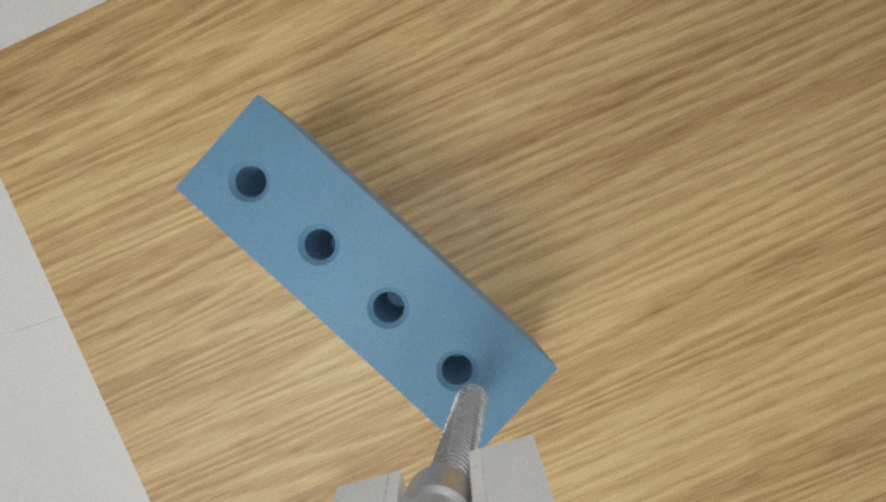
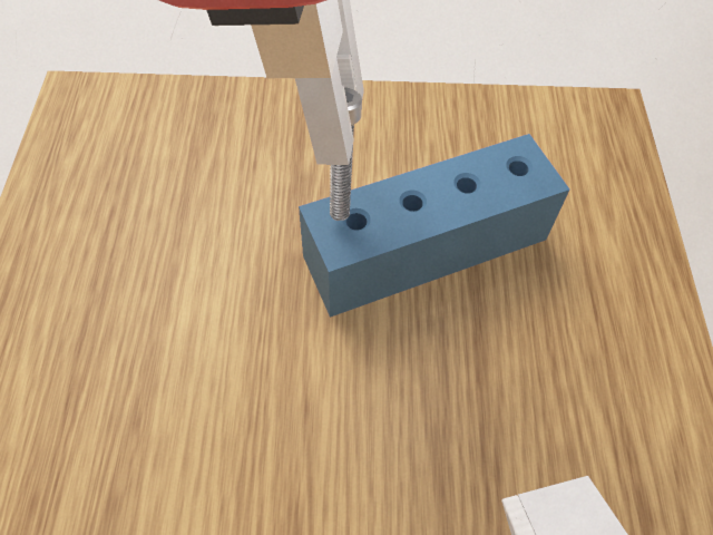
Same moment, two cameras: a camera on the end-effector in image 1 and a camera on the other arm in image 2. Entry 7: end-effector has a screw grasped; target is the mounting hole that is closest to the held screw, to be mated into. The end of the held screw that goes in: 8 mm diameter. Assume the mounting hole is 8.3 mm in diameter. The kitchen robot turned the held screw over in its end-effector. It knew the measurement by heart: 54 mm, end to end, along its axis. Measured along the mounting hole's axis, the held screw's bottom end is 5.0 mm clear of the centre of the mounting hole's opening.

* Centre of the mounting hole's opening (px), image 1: (457, 371)
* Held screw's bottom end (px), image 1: (472, 397)
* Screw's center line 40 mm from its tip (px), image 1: (448, 479)
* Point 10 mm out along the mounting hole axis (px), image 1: (457, 382)
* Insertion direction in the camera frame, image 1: [0.01, -0.03, 1.00]
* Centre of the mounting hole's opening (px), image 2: (356, 219)
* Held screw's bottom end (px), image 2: (339, 214)
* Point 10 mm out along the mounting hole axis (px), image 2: (357, 204)
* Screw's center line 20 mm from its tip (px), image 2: (340, 175)
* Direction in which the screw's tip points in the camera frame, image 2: [-0.04, 0.65, 0.76]
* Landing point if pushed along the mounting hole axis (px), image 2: (339, 221)
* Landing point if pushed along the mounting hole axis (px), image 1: (471, 391)
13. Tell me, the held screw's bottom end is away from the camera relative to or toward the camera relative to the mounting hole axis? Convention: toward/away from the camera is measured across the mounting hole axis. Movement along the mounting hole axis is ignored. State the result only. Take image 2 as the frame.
Toward
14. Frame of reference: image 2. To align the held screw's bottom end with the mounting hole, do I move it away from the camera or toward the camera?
Away
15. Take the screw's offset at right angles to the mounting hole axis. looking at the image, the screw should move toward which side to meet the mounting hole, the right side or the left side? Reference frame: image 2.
the right side
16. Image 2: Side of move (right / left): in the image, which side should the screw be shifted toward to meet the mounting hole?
Right
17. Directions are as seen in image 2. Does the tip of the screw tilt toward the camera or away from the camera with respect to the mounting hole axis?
Toward
